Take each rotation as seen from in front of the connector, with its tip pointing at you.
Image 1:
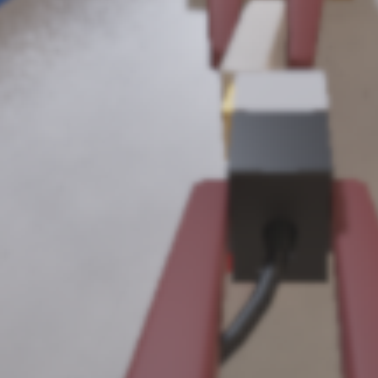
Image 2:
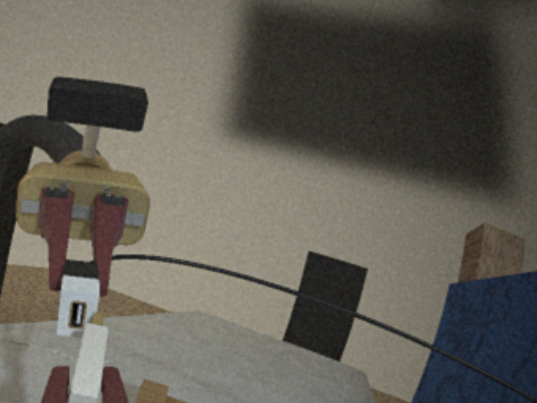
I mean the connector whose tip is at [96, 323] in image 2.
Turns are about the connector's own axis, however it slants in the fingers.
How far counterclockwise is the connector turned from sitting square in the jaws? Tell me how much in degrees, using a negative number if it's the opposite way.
9.0
